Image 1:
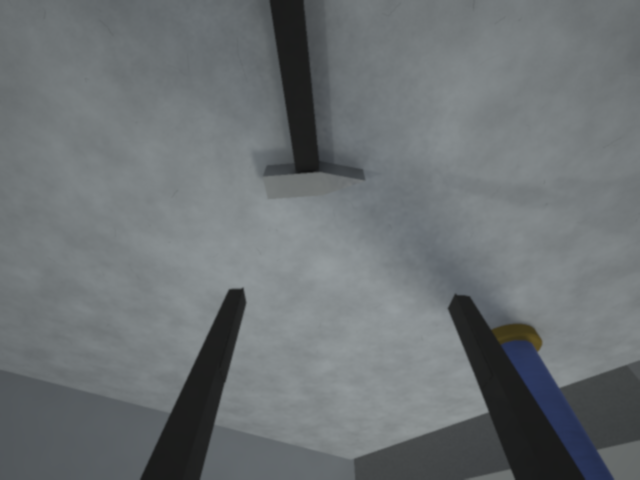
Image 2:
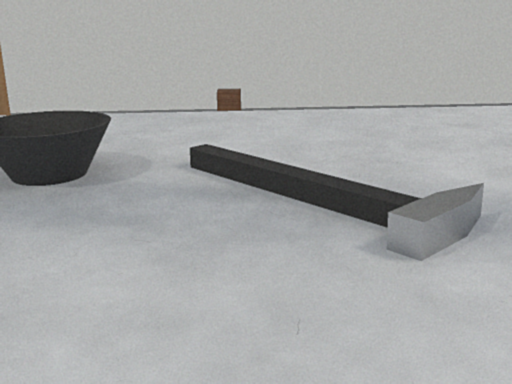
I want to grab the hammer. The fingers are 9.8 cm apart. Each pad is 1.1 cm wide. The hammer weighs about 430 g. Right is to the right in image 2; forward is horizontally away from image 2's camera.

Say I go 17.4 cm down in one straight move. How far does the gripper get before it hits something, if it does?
All the way
